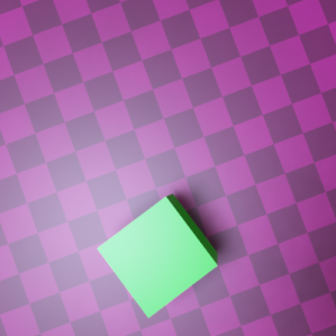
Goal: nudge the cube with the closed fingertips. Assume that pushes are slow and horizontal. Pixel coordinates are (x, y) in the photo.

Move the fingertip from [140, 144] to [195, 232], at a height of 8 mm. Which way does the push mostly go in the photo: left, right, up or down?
down

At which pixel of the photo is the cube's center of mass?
[161, 250]

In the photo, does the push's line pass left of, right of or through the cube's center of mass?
Right of it

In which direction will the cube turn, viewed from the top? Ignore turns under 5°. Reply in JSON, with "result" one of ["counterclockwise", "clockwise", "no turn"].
{"result": "clockwise"}
